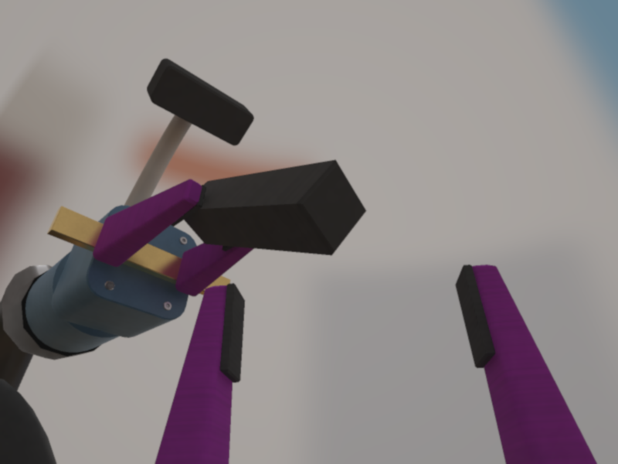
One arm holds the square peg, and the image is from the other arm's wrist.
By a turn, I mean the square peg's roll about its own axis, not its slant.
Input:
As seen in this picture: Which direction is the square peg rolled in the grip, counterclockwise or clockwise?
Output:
clockwise
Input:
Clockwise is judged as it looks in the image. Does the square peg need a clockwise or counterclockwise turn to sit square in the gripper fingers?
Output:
counterclockwise
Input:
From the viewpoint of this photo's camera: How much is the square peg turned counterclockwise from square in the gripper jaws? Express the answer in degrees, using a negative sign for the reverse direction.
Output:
-22
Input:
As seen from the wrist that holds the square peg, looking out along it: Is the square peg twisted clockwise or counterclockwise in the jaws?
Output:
counterclockwise
